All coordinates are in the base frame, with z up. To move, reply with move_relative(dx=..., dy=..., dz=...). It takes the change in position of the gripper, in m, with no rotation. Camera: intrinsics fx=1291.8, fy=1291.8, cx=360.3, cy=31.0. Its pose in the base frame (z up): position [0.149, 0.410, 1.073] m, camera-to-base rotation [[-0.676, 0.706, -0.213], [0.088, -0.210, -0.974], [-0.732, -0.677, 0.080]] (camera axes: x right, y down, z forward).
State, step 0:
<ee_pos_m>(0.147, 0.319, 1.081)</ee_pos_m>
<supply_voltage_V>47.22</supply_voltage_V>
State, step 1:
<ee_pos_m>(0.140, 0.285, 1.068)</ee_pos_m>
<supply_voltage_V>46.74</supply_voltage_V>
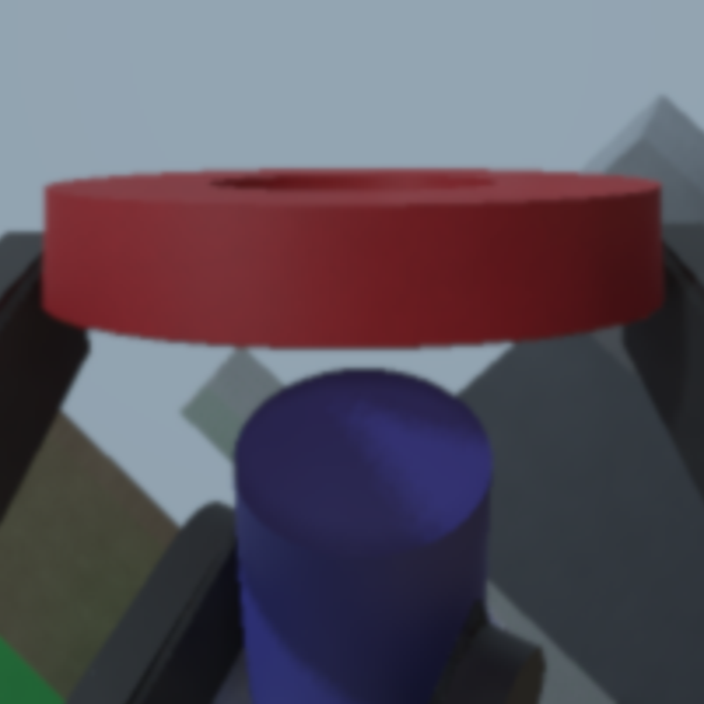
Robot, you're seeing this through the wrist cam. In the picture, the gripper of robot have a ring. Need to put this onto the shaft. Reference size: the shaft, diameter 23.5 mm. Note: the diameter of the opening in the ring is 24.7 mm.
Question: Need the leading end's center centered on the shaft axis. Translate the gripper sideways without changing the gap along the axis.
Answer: move_relative(dx=0.000, dy=0.000, dz=0.000)
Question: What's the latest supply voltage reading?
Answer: 46.74 V
